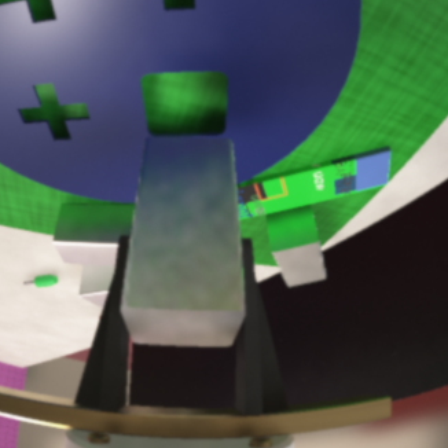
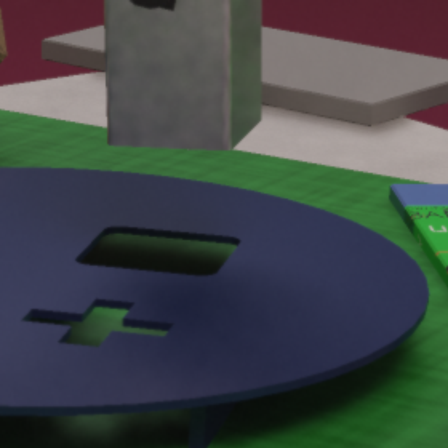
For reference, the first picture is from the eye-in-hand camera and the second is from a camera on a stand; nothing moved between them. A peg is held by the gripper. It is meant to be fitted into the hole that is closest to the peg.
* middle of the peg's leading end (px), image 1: [188, 168]
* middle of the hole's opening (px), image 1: [185, 106]
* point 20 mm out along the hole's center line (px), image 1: [185, 142]
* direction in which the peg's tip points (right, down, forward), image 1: [0.05, -0.74, 0.68]
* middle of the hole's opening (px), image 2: [159, 250]
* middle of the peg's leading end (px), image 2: [185, 131]
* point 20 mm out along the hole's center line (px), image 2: [162, 164]
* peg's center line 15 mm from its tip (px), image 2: [184, 65]
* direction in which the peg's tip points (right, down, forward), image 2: [0.06, 0.93, 0.37]
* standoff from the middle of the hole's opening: 28 mm
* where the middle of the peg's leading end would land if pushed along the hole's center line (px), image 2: [180, 251]
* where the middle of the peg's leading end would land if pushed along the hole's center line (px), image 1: [187, 115]
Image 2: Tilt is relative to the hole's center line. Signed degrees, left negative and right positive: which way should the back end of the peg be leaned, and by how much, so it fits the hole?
+3°
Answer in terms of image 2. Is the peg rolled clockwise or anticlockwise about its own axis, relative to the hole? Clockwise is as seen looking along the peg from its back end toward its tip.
clockwise
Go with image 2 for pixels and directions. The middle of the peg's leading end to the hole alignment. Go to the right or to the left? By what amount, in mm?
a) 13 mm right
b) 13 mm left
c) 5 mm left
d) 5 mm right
c
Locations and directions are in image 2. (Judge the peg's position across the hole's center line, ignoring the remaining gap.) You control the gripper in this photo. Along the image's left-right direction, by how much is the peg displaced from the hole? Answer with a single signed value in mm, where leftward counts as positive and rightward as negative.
-5 mm
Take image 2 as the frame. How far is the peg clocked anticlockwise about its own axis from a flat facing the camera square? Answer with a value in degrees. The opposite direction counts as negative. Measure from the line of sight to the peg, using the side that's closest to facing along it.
-16
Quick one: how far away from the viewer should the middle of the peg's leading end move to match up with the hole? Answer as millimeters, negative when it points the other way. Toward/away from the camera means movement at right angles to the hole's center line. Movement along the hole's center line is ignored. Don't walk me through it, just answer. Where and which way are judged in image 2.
0
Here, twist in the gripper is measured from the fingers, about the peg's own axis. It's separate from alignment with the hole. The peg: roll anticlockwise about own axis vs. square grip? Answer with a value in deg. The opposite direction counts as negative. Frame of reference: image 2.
0
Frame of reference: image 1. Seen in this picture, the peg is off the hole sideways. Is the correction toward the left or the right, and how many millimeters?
Toward the left, 1 mm
